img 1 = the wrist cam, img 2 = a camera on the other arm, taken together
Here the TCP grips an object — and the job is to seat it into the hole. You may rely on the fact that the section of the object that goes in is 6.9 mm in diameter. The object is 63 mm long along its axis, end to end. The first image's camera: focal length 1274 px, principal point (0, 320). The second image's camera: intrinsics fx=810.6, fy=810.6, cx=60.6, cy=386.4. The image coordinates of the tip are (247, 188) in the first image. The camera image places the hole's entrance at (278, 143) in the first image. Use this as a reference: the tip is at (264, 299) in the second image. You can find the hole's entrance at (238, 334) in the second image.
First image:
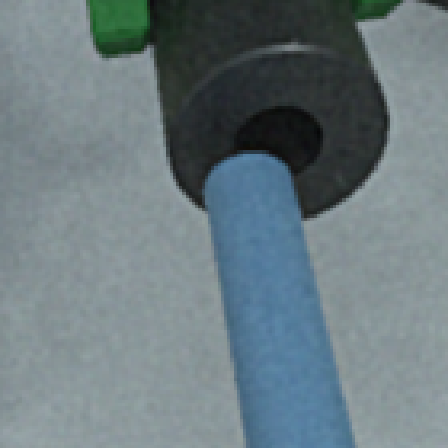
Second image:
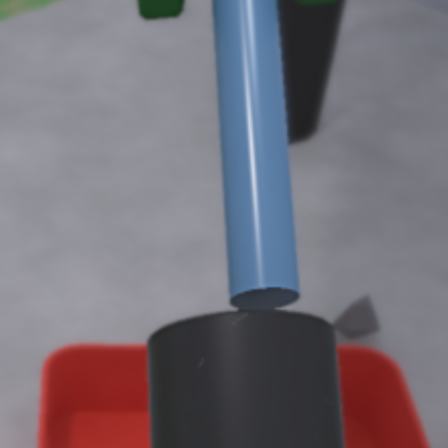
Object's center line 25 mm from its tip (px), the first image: (296, 429)
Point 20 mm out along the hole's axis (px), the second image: (227, 145)
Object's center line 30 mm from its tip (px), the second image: (246, 36)
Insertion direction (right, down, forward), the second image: [0.01, 0.98, -0.20]
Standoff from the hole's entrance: 0.004 m
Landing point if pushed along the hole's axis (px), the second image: (266, 337)
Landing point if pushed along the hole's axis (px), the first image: (241, 159)
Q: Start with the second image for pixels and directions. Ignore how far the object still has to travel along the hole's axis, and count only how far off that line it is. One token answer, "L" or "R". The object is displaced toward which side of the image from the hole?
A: R
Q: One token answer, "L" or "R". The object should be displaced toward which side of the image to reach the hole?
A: L
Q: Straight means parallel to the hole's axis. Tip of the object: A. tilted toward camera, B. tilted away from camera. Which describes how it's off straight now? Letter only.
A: A
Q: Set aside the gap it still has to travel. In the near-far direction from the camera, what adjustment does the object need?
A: Move it nearer the camera.
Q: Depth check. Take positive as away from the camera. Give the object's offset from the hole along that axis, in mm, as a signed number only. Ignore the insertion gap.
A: +2
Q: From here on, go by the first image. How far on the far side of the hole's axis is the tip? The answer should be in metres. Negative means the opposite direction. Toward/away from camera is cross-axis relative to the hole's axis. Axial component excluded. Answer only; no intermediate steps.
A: +0.001
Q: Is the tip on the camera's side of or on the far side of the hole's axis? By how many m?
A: Far side, 0.001 m
